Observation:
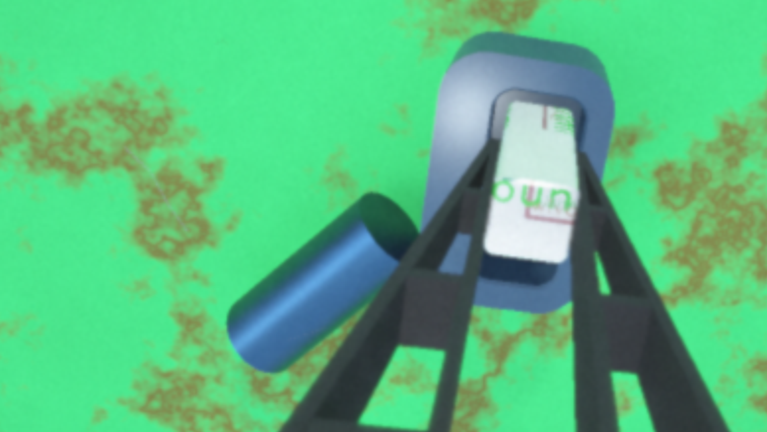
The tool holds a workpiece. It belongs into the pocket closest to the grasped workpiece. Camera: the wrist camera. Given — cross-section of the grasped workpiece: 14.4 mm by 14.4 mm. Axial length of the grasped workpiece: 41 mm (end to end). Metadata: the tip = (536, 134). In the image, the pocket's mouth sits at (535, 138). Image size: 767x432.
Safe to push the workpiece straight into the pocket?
Yes. It's lined up and straight, so slide it straight in.
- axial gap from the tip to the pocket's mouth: 0.2 mm
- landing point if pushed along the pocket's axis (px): (536, 134)
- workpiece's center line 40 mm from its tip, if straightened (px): (531, 217)
